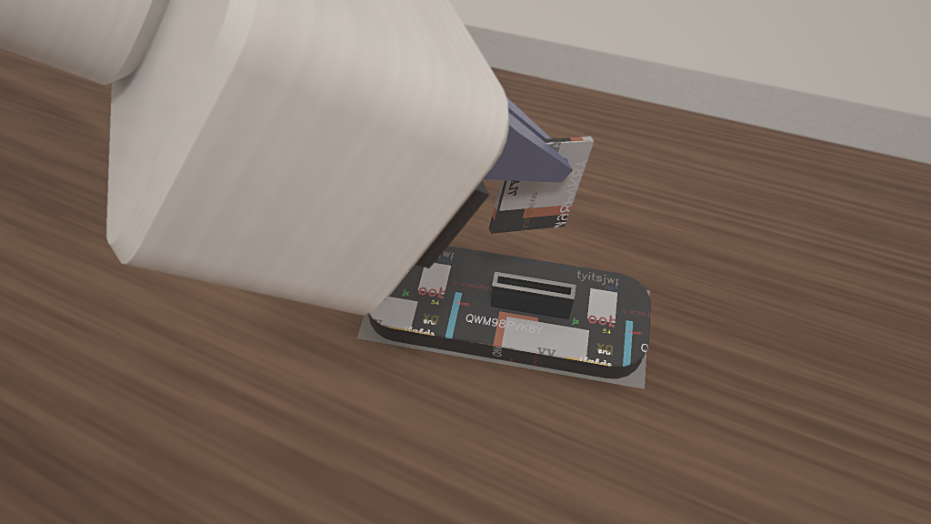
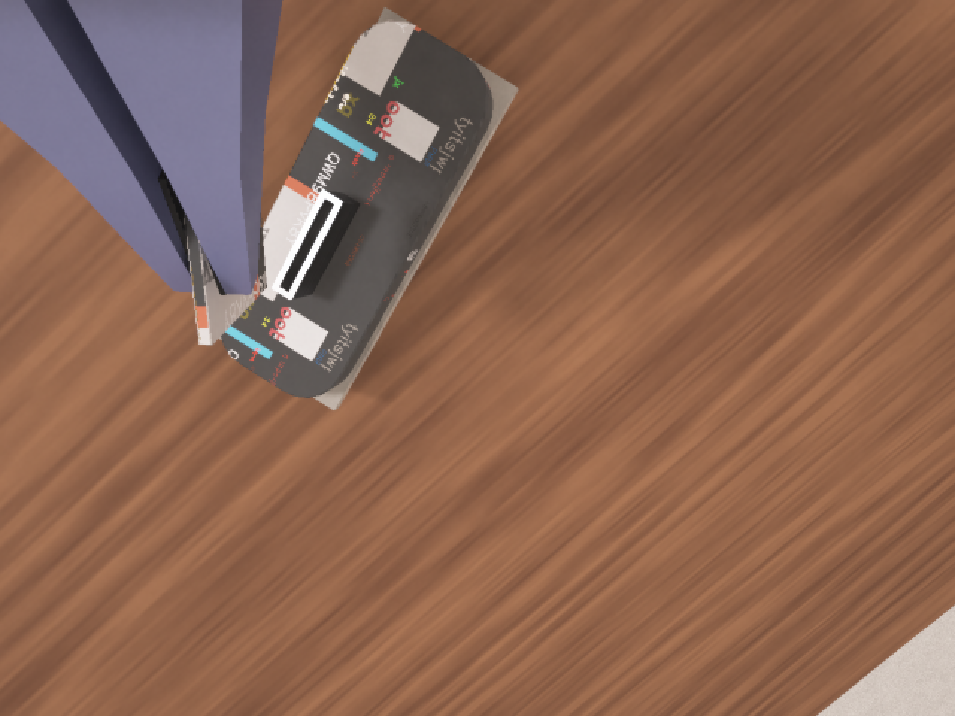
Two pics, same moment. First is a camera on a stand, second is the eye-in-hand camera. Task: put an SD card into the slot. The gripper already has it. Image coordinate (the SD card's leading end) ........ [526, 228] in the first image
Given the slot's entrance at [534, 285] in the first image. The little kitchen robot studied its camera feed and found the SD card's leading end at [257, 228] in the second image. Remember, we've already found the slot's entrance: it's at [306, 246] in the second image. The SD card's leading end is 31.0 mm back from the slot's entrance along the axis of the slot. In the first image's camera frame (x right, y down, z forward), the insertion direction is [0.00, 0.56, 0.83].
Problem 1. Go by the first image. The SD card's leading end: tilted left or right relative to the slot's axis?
left
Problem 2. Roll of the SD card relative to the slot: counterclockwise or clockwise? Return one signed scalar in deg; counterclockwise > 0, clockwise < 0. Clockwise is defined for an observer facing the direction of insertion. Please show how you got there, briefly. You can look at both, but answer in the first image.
Across its leading end, its midline runs from [489, 231] to [562, 224]
Matched to the slot, that would run from [487, 218] to [566, 237]
So it's rolled about 27° counterclockwise
Answer: 27
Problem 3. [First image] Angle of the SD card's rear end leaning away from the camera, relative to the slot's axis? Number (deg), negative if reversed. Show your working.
Leading end at [526, 228]
30 mm back along its center line: [551, 146]
If it were straight, that would be at [535, 160]
The difference has a component of 18.9 px away from the camera
At about 2.78 px/mm, that's 18.9 / 2.78 = 6.8 mm
Its rear end leans asin(6.8 / 30) = 13° that way, so its leading end points toward the camera
Answer: 13
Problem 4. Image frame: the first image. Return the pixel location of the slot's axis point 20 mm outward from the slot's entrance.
[539, 251]
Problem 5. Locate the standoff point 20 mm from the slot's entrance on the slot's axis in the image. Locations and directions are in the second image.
[270, 248]
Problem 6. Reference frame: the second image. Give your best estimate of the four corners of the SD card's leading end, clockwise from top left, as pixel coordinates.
[246, 166], [257, 166], [267, 287], [256, 286]
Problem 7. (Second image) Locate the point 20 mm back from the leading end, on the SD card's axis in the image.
[223, 254]
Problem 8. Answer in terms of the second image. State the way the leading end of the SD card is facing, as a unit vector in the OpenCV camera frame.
[0.00, -0.39, 0.92]
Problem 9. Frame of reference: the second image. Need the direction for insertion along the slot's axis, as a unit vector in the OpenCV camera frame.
[0.15, -0.18, 0.97]
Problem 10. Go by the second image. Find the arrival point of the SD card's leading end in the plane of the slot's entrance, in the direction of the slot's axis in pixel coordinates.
[315, 228]
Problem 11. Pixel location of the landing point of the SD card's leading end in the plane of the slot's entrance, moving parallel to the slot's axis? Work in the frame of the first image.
[519, 283]
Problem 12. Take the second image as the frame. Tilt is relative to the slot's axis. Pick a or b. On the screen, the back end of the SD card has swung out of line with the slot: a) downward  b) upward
a
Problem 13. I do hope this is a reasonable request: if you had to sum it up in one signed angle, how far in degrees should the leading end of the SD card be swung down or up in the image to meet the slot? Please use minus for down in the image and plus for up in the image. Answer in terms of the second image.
-13°
